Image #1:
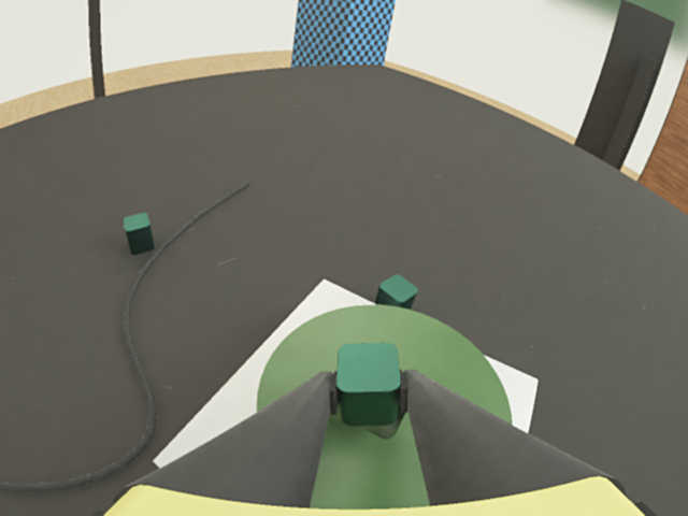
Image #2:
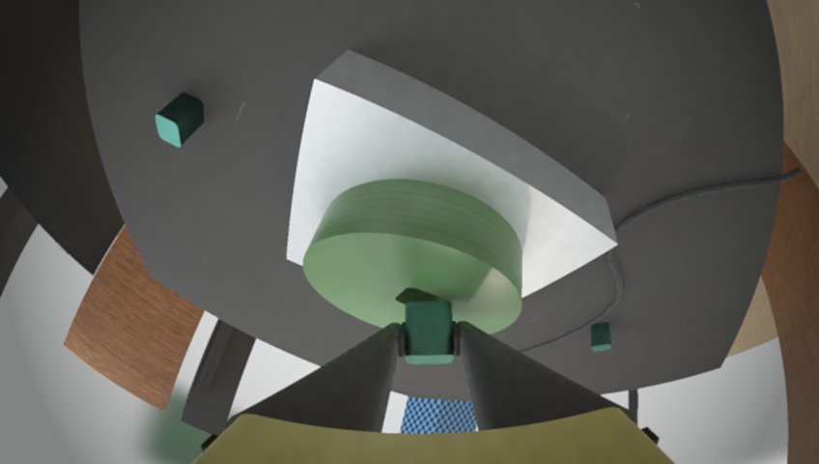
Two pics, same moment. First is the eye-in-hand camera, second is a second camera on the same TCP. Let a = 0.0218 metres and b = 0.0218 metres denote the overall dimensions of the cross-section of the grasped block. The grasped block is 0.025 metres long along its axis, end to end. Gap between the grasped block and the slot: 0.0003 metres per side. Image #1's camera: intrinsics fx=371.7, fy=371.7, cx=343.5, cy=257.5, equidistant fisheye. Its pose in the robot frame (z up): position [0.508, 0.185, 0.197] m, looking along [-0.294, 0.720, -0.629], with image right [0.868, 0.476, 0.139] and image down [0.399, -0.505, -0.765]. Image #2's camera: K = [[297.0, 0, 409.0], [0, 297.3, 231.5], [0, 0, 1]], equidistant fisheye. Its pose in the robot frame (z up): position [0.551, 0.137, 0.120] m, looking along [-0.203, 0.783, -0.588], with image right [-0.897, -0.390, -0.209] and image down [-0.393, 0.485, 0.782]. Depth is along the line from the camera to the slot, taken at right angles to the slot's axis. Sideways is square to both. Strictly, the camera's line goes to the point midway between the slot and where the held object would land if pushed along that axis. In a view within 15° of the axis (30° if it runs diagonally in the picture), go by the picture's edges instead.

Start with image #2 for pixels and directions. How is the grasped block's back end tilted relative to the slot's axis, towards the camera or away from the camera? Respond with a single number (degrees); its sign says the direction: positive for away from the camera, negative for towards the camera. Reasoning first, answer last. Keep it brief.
If it were straight, the grasped block would be seen about 68° from end-on
It's seen about 70° from end-on
Its back end leans 70 - 68 = 2° away from the camera, so its leading end points towards the camera
Answer: 2

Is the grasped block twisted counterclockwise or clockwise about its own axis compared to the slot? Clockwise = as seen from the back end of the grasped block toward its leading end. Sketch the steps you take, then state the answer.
Across its leading end, its midline runs from x=406, y=309 to x=450, y=308
Matched to the slot, that would run from x=408, y=306 to x=447, y=312
So it's rolled about 27° counterclockwise
Answer: counterclockwise
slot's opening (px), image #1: x=377, y=409
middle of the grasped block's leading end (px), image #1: x=368, y=402
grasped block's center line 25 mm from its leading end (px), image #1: x=368, y=366
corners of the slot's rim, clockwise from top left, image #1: x=365, y=378, x=411, y=401, x=390, y=442, x=340, y=416
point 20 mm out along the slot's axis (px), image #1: x=389, y=384
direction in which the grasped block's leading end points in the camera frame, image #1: [0.06, 0.80, 0.60]
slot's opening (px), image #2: x=421, y=300
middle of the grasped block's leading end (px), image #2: x=428, y=309
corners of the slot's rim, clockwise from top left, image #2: x=392, y=299, x=409, y=285, x=451, y=301, x=430, y=313
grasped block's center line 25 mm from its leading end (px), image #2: x=429, y=359
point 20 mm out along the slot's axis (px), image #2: x=412, y=338
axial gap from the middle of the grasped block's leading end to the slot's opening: 3.6 mm
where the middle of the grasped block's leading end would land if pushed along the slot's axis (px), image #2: x=429, y=302
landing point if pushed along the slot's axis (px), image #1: x=367, y=406
